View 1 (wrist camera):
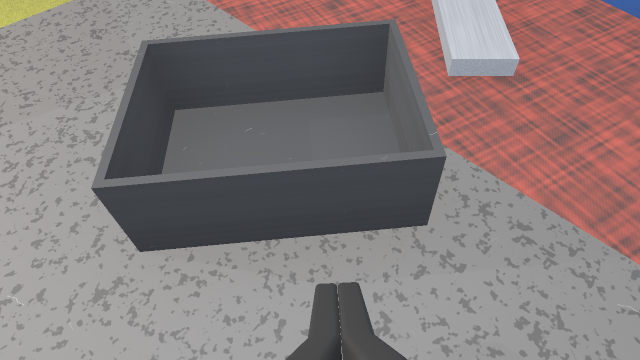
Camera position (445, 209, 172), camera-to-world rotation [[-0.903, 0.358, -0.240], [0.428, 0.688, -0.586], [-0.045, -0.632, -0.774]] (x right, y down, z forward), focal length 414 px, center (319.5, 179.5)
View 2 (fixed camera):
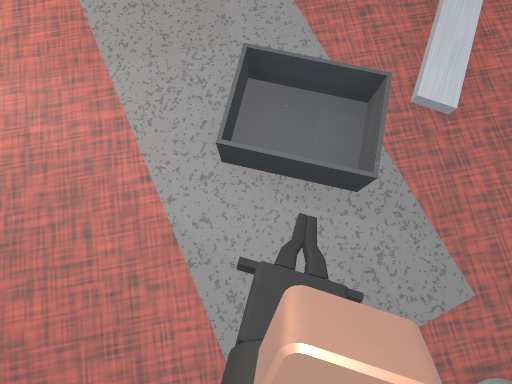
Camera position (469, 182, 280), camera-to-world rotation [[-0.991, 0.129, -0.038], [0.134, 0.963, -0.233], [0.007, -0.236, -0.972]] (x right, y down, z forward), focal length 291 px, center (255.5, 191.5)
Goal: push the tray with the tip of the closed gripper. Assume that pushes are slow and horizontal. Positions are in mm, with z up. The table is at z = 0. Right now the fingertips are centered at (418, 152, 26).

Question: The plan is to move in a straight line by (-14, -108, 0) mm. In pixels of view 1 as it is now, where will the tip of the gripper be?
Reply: (268, 110)

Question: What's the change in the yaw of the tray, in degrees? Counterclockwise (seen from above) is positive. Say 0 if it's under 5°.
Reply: 0
